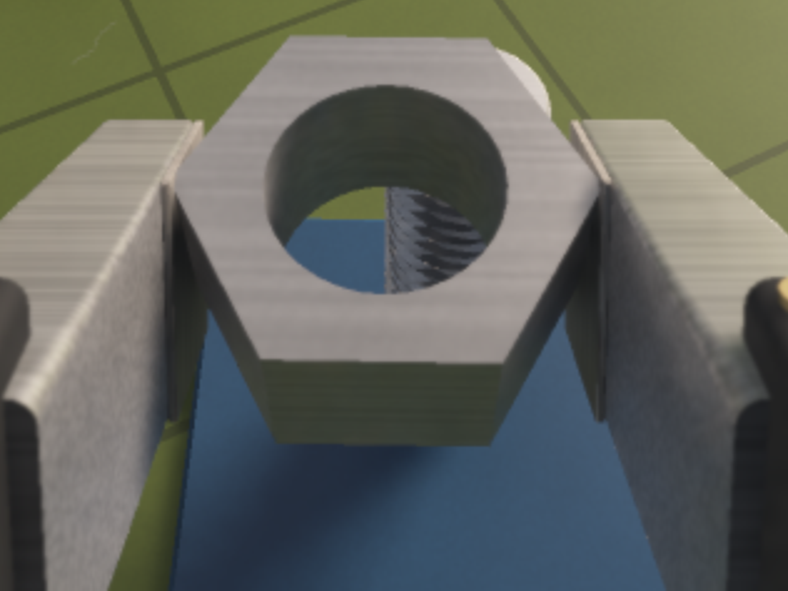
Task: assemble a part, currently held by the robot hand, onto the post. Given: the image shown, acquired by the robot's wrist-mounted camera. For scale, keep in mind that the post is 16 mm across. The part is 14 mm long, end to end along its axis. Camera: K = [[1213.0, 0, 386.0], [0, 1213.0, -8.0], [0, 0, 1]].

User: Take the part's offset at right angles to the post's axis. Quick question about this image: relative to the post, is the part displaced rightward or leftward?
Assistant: It's displaced leftward.
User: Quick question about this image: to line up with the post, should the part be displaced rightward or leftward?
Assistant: It should be displaced rightward.
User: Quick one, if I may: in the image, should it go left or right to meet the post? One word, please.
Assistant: right
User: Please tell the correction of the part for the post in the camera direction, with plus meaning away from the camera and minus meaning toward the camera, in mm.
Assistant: +22.9 mm
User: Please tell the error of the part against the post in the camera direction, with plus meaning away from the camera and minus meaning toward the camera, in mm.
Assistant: -22.9 mm
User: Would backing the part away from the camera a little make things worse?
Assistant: No
